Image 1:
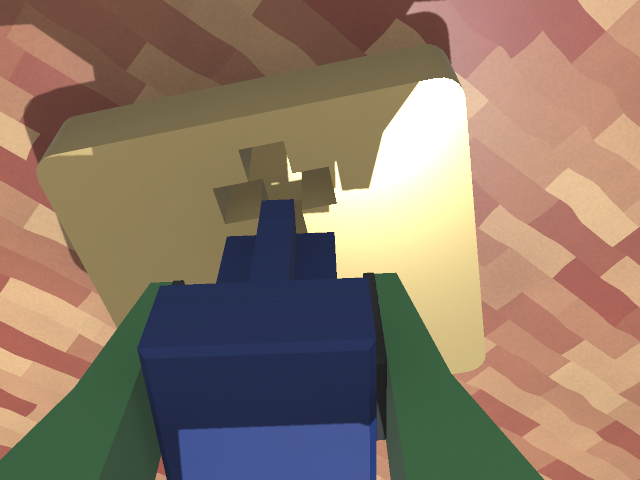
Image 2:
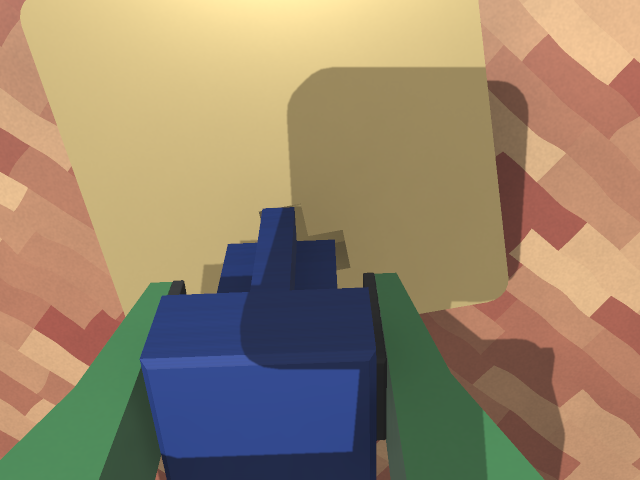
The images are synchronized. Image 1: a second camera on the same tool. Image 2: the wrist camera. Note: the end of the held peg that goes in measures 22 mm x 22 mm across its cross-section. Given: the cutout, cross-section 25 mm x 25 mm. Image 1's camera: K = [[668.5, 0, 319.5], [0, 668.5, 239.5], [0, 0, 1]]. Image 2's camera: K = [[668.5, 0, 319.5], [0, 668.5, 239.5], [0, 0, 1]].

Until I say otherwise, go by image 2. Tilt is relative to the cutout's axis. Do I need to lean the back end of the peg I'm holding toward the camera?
Yes.
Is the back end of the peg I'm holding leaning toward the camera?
No.
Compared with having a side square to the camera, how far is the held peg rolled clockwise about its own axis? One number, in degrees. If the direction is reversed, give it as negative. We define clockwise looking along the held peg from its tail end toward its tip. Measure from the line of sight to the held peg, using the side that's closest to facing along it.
-8
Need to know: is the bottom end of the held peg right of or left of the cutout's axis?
Left
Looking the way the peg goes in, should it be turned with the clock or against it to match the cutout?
Against it
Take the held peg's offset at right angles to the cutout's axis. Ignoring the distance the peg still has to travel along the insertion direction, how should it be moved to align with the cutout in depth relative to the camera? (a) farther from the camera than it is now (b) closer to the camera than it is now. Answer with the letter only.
a
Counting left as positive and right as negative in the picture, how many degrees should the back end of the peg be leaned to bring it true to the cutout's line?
2°
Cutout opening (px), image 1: (275, 196)
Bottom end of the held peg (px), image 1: (282, 245)
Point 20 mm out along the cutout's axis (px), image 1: (272, 253)
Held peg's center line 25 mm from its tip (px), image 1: (275, 316)
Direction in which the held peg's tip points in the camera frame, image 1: [-0.01, -0.49, 0.87]
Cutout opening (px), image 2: (292, 258)
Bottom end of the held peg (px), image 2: (282, 252)
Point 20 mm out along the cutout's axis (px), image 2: (286, 300)
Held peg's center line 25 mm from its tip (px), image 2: (276, 324)
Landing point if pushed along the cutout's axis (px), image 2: (285, 235)
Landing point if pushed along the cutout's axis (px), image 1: (282, 218)
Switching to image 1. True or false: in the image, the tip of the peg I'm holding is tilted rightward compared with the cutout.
True
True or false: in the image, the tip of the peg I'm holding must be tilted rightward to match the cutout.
False
